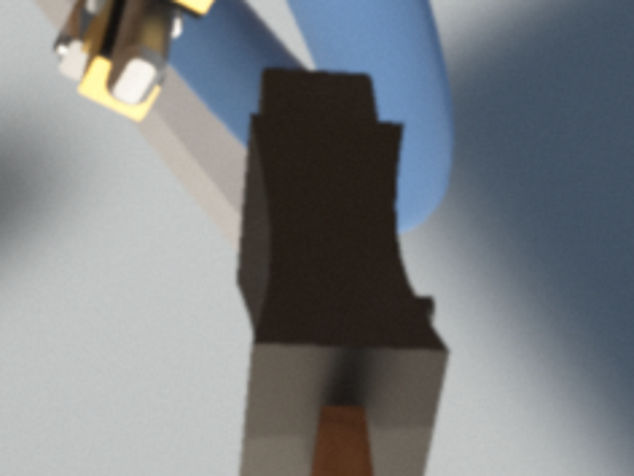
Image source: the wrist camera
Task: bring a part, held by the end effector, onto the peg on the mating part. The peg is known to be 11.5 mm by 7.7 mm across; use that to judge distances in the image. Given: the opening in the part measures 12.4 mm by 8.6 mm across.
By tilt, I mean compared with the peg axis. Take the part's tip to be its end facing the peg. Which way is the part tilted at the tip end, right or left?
Left
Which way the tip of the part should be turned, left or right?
It should be turned to the right.
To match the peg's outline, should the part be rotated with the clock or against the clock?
with
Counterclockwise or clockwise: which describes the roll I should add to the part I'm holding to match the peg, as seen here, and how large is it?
Clockwise, 25°.
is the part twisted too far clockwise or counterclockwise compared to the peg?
counterclockwise
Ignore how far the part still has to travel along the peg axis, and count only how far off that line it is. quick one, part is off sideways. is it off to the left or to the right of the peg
to the right
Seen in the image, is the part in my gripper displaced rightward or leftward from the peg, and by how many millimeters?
Rightward, 28.4 mm
